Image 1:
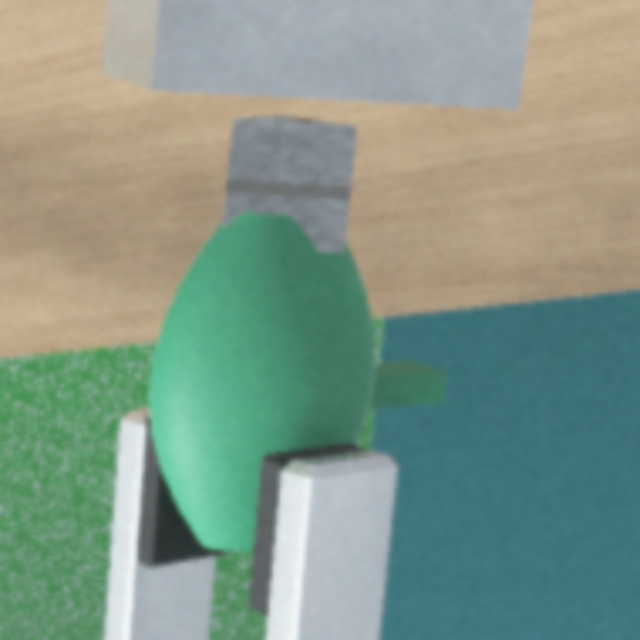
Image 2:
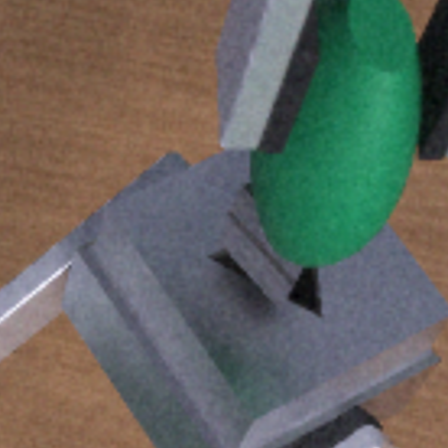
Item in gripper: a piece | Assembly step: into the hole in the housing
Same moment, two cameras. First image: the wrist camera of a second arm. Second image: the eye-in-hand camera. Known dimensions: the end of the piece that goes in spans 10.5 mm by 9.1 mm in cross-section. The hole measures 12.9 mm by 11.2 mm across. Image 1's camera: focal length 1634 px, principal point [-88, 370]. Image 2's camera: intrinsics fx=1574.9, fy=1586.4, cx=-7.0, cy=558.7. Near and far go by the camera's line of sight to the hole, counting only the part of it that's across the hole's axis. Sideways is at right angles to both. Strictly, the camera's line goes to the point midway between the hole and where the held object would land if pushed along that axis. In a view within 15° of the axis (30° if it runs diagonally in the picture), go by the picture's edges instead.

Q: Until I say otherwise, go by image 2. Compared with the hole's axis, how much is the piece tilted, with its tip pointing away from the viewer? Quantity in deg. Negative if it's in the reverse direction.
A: 0
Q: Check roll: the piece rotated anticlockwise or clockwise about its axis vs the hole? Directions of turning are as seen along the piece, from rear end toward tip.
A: Clockwise
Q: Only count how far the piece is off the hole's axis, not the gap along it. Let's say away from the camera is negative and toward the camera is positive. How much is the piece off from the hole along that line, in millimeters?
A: +3 mm
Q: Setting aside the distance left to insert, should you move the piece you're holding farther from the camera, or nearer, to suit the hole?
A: Farther
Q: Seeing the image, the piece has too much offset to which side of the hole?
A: The left
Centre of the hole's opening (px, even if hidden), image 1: [291, 89]
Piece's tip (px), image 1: [290, 119]
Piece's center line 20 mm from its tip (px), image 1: [267, 345]
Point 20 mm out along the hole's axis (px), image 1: [268, 313]
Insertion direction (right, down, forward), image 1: [0.05, -0.97, -0.23]
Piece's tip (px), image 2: [268, 262]
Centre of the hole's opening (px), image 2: [280, 259]
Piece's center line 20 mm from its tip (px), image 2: [321, 153]
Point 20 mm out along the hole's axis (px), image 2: [333, 152]
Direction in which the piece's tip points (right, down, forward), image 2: [-0.09, 0.35, 0.93]
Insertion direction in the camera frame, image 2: [-0.09, 0.35, 0.93]
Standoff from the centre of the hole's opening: 2 mm
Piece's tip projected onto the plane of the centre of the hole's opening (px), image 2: [263, 273]
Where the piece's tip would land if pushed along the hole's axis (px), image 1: [293, 91]
